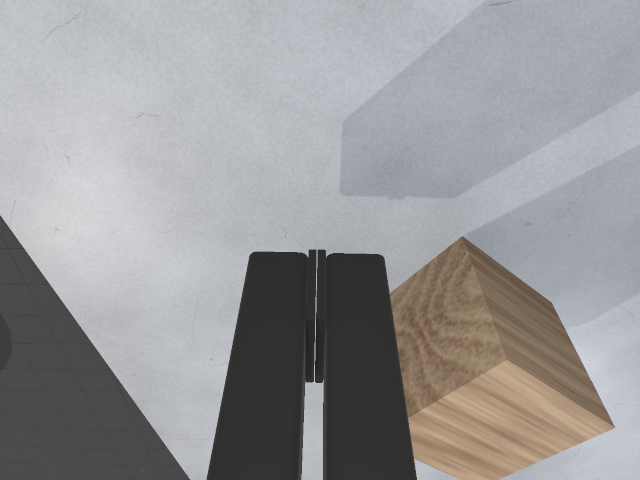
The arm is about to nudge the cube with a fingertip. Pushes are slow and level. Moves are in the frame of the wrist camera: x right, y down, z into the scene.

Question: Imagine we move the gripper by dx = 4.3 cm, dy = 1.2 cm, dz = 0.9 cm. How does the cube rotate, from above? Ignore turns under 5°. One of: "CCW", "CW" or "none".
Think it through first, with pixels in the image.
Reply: The push goes from (316, 282) to (487, 327).
In the image, it goes mostly right.
The center of mass is at (470, 363). Projected to the push's height, it's at (474, 374).
The push's line passes above the center of mass.
Pushing right, above the center of mass, turns it clockwise.
Answer: CW

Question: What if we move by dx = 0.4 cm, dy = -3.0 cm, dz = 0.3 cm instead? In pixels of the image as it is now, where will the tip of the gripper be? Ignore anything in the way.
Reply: (334, 157)

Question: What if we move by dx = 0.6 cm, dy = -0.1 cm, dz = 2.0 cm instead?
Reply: (337, 273)
